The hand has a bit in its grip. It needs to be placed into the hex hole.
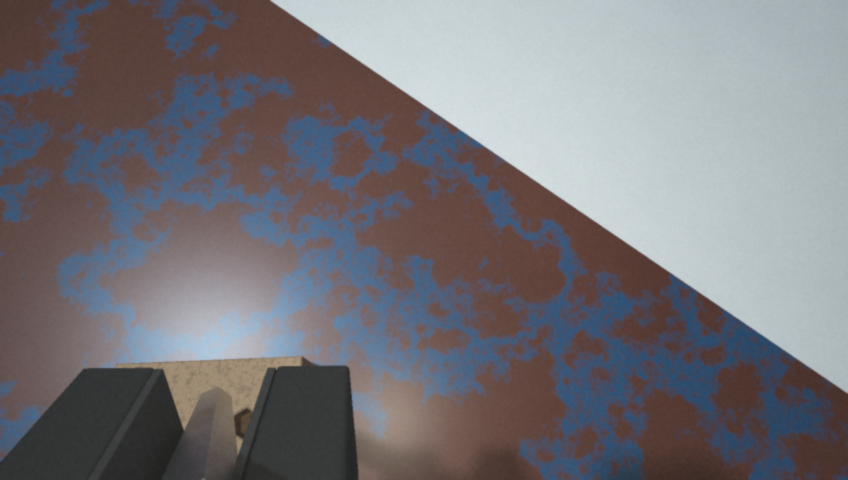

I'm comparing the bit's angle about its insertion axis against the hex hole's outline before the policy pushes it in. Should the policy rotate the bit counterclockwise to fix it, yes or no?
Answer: Yes.

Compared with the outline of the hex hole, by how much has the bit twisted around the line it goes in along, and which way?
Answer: Clockwise, 9°.

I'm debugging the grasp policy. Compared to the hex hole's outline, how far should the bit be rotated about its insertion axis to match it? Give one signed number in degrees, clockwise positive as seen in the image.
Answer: -9°

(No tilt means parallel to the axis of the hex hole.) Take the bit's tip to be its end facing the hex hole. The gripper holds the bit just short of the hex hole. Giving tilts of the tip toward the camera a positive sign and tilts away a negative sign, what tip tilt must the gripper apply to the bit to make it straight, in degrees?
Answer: +19°

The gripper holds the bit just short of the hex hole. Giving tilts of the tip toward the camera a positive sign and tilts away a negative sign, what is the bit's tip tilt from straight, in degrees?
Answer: -19°

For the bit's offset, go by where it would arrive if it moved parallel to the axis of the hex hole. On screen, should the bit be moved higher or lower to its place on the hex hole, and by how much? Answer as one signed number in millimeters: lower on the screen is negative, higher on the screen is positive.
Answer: -4.4 mm

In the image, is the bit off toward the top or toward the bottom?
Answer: Top

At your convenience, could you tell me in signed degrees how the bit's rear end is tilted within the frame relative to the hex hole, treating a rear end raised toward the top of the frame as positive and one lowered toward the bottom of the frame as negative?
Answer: -7°
